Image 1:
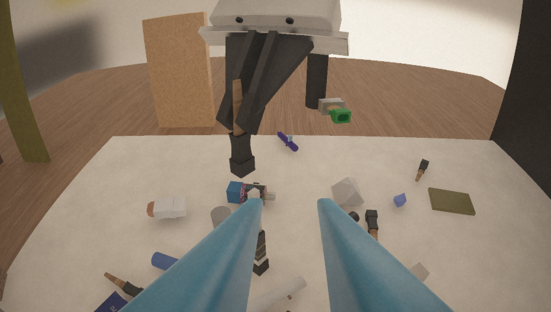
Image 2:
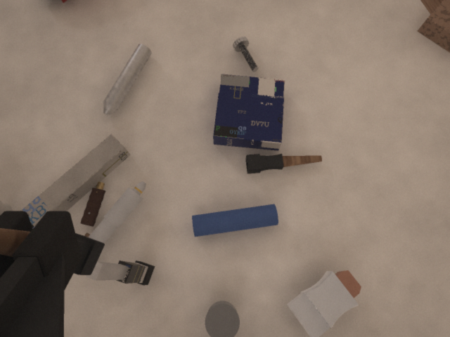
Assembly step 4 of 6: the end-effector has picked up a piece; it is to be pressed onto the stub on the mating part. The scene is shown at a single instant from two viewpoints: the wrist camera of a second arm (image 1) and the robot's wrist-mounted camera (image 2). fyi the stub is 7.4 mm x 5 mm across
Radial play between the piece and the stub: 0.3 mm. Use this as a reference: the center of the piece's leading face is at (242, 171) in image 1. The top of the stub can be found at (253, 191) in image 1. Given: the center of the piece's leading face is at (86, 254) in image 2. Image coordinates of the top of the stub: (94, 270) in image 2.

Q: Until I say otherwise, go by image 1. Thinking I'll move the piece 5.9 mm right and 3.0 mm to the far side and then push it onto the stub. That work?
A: Yes. It's already straight, so go ahead.

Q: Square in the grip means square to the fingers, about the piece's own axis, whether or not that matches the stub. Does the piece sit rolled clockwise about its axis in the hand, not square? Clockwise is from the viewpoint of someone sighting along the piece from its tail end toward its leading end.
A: yes
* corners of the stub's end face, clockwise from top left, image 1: (247, 192), (254, 187), (259, 190), (252, 195)
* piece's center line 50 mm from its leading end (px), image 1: (237, 97)
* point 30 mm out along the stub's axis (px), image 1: (251, 155)
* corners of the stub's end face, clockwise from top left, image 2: (92, 260), (102, 264), (95, 280), (85, 276)
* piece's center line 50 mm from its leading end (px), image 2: (8, 242)
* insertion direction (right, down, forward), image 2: [-0.01, 0.31, 0.95]
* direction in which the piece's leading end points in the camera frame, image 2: [0.00, 0.31, 0.95]
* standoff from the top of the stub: 20.4 mm
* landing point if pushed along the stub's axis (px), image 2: (103, 257)
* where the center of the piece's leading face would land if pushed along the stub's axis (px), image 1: (245, 194)

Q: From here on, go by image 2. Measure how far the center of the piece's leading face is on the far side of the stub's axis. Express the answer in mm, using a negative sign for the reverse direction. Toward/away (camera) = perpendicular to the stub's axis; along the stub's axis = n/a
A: -3.1

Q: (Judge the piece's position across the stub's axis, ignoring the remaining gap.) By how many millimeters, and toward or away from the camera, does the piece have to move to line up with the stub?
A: 3.1 mm away from the camera.
